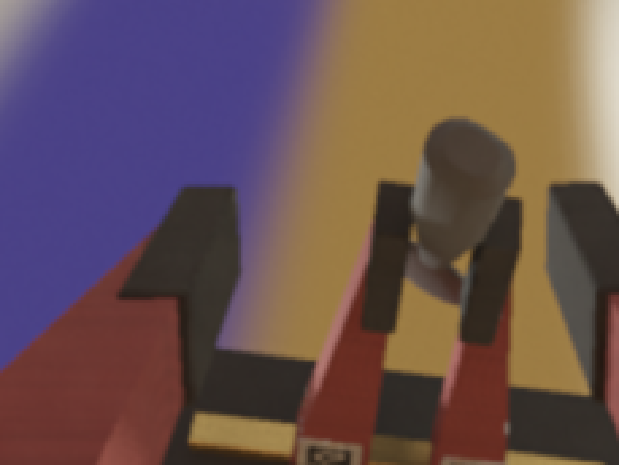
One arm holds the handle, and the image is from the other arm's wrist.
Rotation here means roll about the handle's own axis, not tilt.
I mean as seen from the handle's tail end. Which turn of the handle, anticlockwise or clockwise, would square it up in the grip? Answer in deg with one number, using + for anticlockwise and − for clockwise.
-27
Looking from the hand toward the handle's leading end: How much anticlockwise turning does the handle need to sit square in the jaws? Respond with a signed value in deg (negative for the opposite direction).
-27
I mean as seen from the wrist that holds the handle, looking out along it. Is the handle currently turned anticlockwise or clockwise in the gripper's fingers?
anticlockwise
